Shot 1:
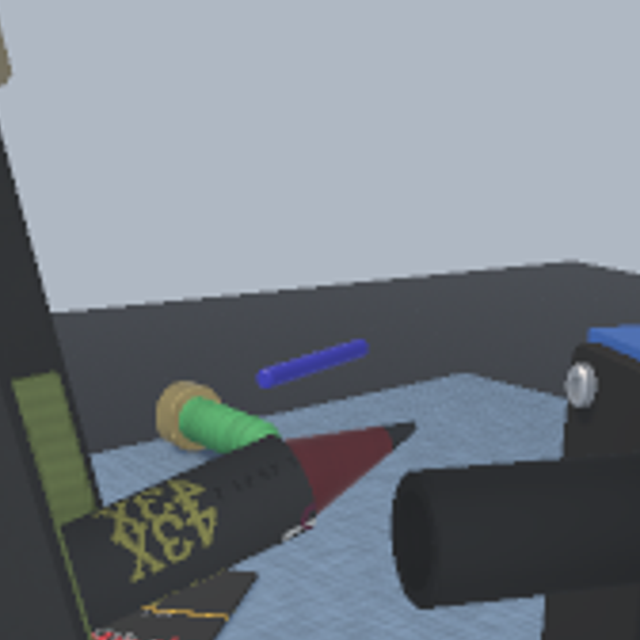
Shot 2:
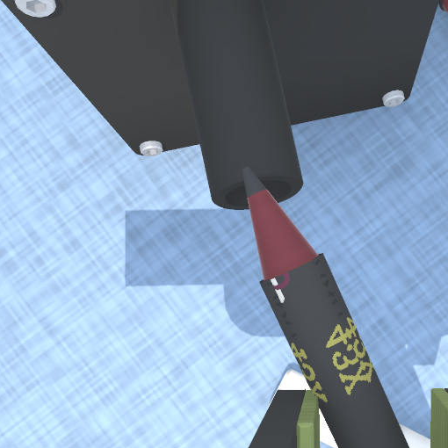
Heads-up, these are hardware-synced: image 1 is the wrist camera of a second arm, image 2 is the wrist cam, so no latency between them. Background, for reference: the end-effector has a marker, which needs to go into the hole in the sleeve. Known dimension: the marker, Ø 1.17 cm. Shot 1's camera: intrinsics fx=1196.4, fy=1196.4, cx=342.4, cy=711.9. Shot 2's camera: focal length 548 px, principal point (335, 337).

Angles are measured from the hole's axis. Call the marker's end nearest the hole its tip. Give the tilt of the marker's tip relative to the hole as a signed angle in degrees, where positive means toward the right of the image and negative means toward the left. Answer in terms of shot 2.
-13°
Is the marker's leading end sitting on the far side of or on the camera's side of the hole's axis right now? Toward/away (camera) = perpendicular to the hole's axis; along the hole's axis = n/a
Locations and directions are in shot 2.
camera's side
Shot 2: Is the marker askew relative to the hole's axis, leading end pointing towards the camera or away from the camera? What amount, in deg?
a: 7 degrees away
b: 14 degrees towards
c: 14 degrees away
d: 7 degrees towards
b
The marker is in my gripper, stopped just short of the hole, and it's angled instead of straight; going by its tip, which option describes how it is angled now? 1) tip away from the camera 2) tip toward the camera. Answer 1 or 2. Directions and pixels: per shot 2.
2
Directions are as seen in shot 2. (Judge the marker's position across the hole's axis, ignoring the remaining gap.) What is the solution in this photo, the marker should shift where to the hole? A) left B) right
B
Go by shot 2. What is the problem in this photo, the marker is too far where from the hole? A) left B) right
A
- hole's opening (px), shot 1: (413, 541)
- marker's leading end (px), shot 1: (414, 426)
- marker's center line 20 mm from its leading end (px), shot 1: (270, 491)
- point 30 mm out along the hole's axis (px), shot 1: (174, 564)
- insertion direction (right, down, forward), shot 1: [0.95, -0.13, 0.27]
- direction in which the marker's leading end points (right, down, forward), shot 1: [0.84, -0.45, 0.31]
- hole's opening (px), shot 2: (258, 194)
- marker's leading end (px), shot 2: (245, 167)
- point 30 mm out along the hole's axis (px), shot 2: (292, 350)
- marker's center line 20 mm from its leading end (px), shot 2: (297, 281)
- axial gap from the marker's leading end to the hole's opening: 0.3 mm
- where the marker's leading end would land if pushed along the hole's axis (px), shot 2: (244, 165)
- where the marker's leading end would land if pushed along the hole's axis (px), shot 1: (417, 425)
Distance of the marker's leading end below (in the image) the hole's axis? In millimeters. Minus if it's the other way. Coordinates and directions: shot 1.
-13.7
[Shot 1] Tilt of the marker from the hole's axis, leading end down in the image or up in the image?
up
